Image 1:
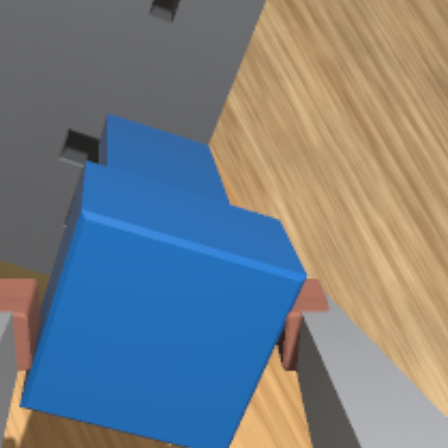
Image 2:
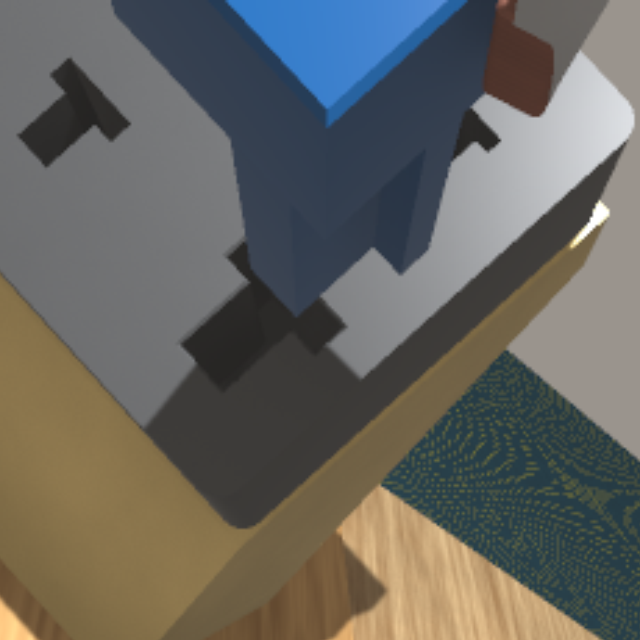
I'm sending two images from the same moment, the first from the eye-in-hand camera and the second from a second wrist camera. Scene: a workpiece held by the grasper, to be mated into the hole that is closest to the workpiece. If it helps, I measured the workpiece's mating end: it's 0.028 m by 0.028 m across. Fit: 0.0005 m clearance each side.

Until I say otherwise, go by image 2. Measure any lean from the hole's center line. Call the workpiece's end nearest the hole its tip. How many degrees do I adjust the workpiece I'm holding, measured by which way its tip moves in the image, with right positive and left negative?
3°
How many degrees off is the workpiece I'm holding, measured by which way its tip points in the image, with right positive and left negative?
-3°
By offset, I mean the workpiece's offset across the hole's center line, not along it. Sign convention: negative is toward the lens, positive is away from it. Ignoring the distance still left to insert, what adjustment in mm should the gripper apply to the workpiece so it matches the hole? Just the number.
-1.9
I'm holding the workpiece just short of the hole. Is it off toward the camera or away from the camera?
It's off away from the camera.
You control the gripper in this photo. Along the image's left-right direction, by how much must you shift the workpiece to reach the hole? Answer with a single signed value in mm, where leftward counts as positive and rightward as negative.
+18.4 mm
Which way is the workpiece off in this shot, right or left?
It's off to the right.
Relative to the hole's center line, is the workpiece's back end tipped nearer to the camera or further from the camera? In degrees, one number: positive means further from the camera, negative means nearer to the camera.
-1
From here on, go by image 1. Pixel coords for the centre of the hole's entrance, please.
(100,190)
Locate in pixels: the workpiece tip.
(142,178)
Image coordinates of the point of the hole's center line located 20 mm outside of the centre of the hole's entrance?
(96,215)
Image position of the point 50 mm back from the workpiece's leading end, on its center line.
(149,253)
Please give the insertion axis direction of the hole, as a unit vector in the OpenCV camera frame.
[0.00, -0.46, 0.89]
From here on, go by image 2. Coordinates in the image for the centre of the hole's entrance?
(250,322)
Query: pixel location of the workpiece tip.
(326,244)
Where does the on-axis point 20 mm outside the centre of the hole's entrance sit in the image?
(238,284)
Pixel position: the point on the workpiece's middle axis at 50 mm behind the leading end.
(330,88)
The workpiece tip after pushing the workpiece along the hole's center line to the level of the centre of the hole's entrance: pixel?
(331,297)
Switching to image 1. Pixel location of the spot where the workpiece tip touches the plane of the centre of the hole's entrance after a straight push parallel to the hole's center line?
(143,149)
